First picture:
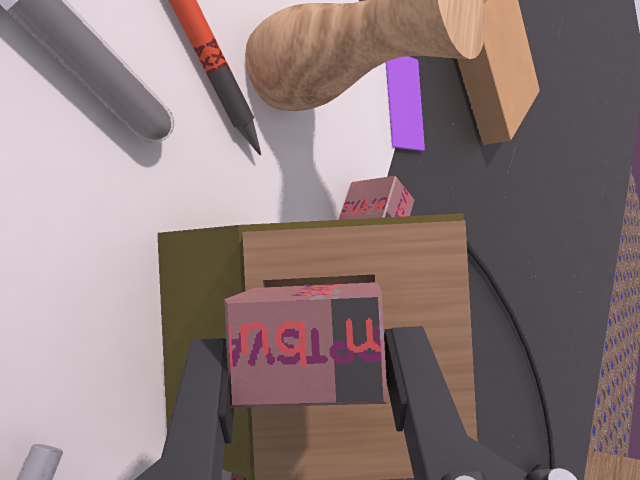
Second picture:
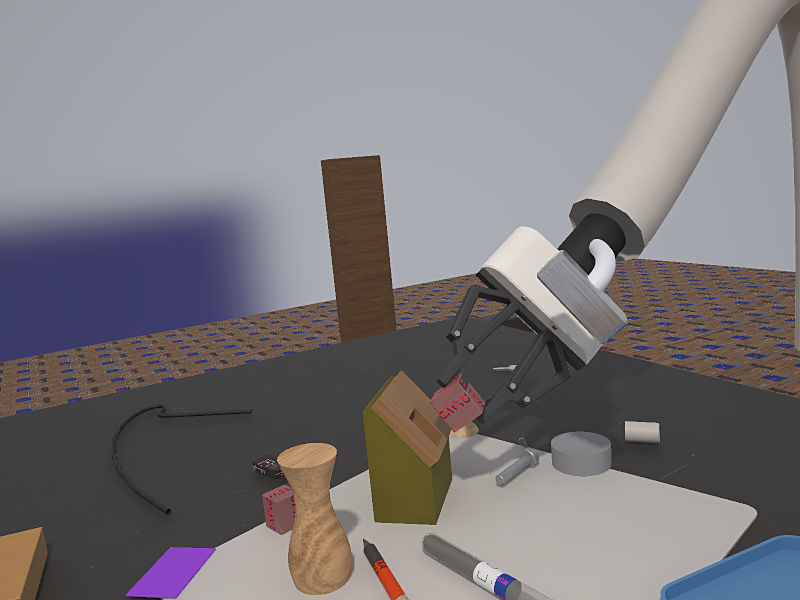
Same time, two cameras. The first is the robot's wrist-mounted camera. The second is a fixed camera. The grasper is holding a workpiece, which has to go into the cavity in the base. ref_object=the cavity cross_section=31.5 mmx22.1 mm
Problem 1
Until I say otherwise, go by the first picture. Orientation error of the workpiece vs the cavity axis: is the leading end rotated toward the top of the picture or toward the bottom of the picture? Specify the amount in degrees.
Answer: 0°

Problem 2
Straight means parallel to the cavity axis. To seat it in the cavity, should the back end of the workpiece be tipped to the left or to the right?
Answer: right

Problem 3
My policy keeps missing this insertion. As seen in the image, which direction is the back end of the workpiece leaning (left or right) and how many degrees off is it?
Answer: Left, 6 degrees
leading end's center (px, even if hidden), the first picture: (317, 327)
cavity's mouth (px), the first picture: (321, 316)
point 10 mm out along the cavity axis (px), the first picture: (321, 321)
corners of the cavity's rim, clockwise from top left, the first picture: (263, 280), (374, 274), (378, 352), (267, 358)
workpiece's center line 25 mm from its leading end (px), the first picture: (306, 348)
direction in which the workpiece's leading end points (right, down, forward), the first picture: [0.08, 0.01, 1.00]
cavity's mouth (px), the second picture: (425, 427)
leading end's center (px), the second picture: (444, 412)
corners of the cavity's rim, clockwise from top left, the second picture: (414, 407), (442, 435), (437, 447), (408, 418)
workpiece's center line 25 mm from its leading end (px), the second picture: (468, 394)
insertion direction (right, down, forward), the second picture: [-0.67, 0.67, 0.31]
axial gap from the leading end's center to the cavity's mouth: 0.0194 m
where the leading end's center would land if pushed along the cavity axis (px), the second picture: (426, 428)
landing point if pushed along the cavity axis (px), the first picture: (317, 316)
